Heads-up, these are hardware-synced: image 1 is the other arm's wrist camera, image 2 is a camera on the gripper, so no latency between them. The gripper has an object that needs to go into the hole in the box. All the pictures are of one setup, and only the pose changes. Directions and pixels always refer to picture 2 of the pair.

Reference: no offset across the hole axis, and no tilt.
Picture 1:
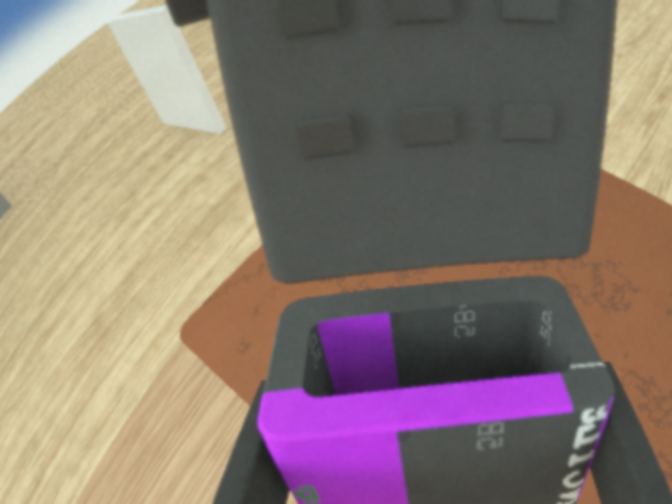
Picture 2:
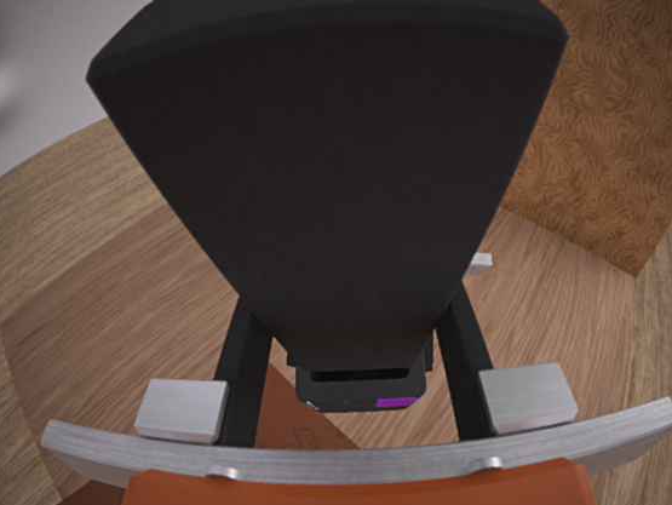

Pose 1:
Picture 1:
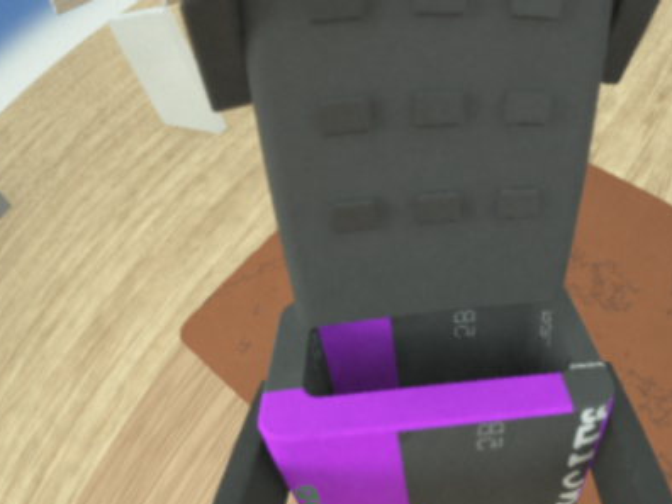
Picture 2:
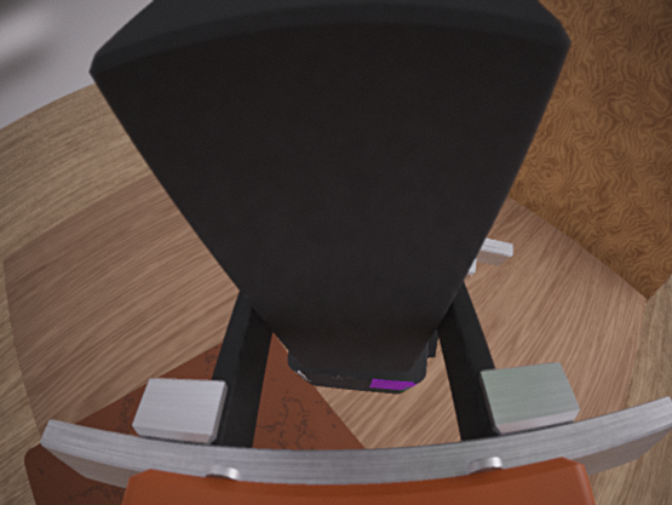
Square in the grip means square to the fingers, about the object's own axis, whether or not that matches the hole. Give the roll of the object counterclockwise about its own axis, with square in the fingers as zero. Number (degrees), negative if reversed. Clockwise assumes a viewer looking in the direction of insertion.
-4
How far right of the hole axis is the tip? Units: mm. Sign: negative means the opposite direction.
-0.7
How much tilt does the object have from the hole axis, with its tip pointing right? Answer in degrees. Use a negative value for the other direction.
2
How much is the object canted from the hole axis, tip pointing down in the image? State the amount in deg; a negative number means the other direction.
3
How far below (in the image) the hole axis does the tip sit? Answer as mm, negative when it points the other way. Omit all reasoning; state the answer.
6.4
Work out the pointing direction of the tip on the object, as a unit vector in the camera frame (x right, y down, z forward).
[0.06, 0.41, 0.91]
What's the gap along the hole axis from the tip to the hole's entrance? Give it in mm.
6.6 mm

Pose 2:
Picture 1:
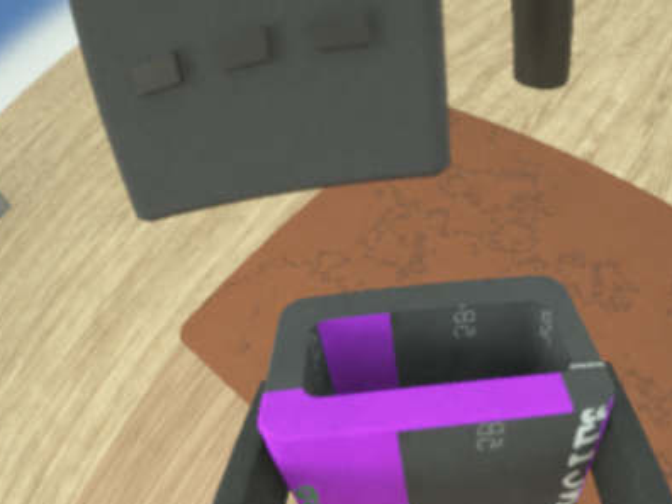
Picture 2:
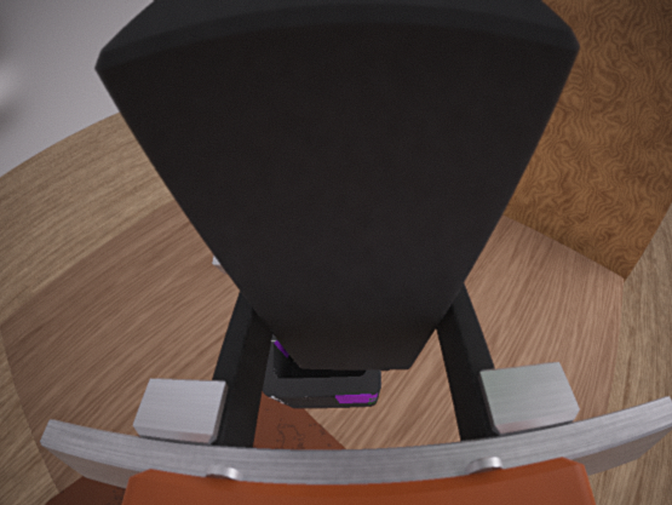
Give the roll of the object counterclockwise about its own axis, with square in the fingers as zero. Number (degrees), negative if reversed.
-3
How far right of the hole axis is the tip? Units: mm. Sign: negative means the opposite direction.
15.9
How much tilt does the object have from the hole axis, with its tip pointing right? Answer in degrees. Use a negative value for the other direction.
-1
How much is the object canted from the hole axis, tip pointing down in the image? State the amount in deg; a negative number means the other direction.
0
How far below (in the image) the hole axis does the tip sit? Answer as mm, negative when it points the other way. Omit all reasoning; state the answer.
3.0
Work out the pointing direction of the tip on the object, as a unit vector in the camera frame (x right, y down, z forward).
[0.05, 0.41, 0.91]
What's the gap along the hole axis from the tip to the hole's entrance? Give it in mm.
27.4 mm

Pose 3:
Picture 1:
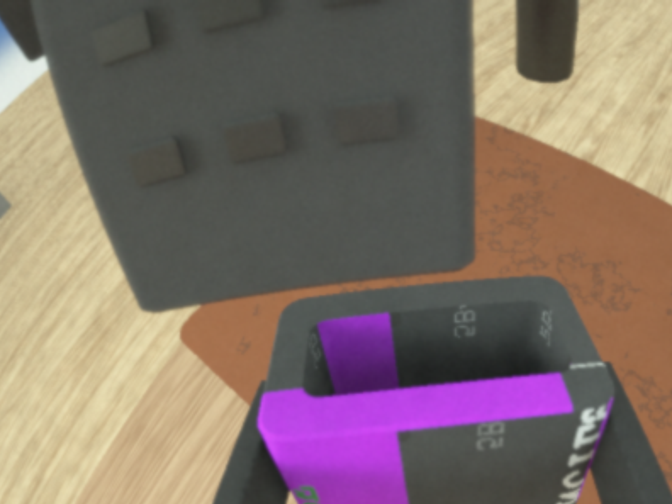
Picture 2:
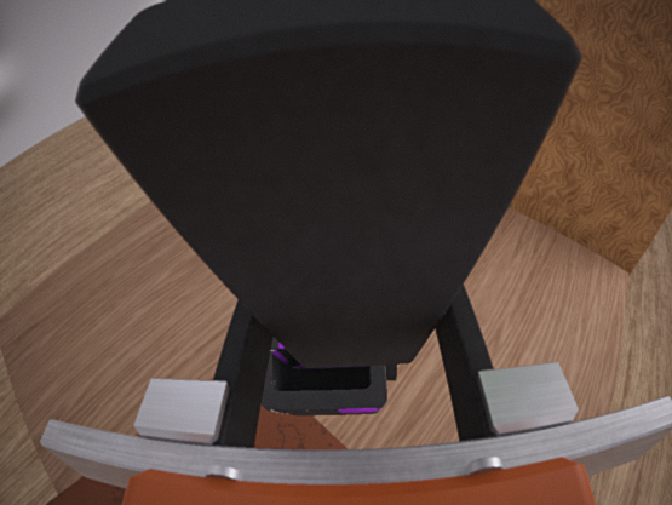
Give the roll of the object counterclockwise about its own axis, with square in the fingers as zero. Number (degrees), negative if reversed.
0
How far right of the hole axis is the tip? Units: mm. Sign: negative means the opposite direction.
14.6
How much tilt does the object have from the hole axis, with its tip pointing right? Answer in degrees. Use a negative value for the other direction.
0
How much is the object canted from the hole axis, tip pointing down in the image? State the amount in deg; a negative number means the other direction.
0
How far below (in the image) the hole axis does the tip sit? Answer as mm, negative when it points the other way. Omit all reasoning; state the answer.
-5.3
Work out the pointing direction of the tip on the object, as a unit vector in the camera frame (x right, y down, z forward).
[0.06, 0.38, 0.92]
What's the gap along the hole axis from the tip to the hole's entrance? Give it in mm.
19.9 mm

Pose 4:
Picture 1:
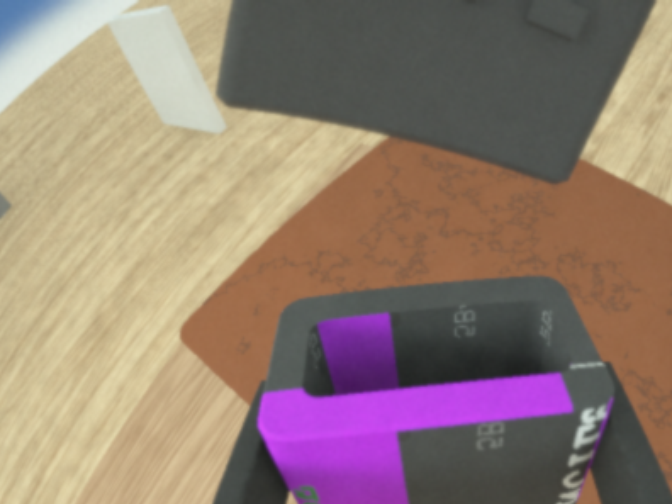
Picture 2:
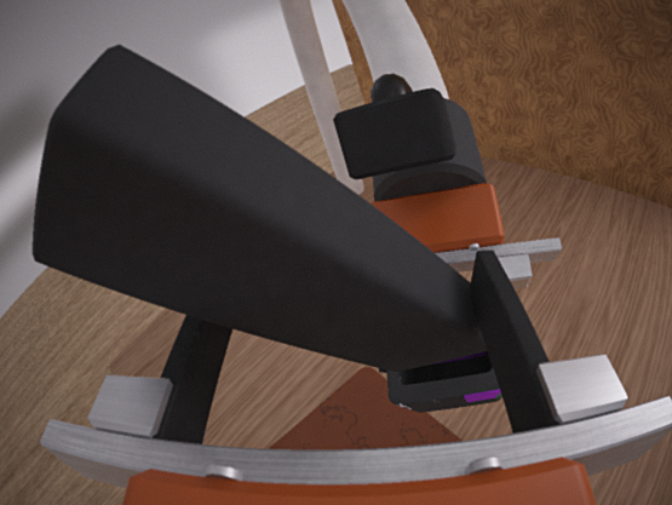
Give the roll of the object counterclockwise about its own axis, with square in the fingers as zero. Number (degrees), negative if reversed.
-1
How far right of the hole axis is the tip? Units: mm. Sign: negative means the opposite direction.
2.6
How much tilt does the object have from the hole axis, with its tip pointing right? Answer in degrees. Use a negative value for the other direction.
20
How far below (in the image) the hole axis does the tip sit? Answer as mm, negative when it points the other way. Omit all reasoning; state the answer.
0.4
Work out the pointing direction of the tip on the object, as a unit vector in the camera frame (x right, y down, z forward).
[0.68, 0.31, 0.67]
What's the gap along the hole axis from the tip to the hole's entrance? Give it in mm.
33.1 mm
